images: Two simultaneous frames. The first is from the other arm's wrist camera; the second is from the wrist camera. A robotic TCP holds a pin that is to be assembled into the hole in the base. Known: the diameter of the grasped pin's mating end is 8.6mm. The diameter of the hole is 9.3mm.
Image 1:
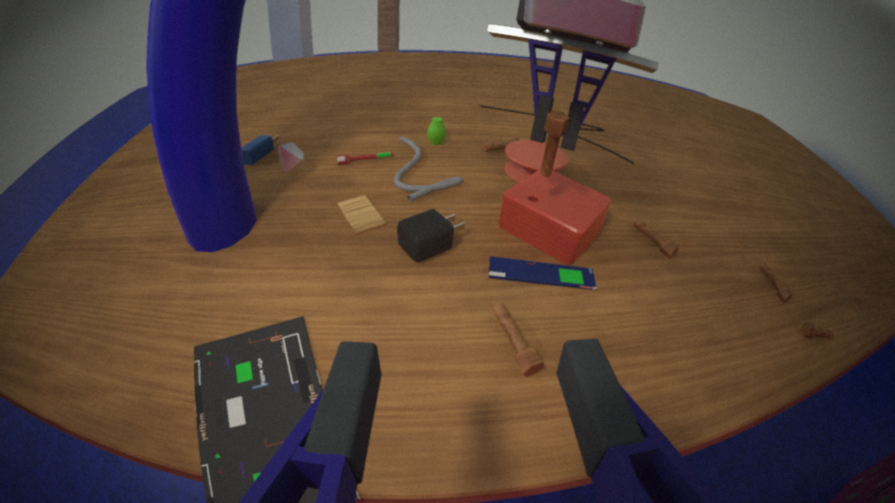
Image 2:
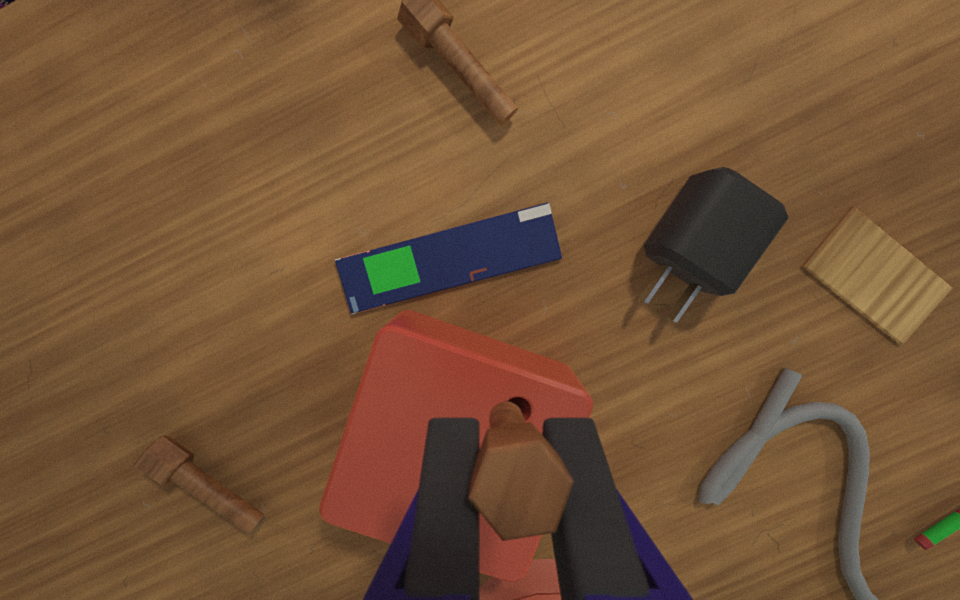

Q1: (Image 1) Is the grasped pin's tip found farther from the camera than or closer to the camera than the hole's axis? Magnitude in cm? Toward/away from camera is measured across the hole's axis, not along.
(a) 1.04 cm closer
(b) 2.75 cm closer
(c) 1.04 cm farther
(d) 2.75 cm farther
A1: a

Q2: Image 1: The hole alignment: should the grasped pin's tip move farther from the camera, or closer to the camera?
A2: farther

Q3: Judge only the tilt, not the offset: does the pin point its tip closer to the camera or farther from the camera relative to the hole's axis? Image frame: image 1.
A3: farther

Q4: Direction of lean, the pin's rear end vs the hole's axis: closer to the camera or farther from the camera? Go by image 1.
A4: closer

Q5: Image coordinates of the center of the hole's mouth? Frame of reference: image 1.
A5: [533, 198]

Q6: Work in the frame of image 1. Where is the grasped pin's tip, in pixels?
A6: [545, 173]

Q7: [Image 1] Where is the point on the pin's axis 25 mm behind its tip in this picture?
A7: [551, 146]

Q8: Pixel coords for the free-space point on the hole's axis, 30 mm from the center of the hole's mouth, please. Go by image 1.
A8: [540, 166]

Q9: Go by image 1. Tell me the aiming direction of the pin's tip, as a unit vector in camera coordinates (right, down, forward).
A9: [0.01, 0.61, 0.79]

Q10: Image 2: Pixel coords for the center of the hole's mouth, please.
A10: [517, 411]

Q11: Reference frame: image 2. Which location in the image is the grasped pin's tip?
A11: [505, 418]

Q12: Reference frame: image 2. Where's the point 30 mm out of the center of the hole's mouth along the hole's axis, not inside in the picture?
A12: [527, 455]

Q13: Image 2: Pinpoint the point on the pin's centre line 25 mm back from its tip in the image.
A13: [511, 444]

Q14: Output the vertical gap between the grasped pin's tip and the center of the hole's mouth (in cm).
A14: 3.03

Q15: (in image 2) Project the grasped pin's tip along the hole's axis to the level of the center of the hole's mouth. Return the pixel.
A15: [500, 381]

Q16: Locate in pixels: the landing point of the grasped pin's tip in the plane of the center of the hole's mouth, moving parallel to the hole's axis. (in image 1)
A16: [538, 206]
